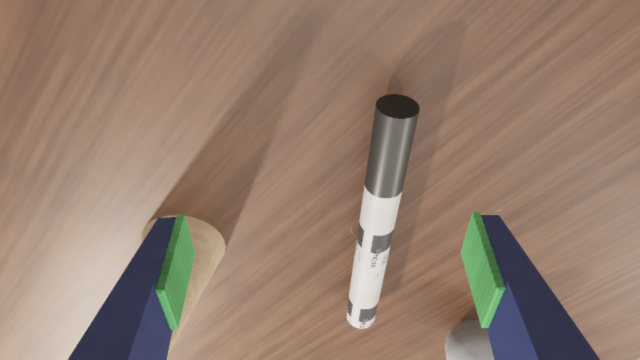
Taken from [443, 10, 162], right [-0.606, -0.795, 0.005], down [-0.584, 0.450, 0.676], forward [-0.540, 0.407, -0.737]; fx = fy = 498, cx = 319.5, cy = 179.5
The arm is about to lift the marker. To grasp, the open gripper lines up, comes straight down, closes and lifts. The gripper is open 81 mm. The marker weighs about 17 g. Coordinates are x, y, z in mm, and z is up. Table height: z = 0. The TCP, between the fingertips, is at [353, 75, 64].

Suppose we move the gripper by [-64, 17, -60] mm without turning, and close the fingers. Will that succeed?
Yes.
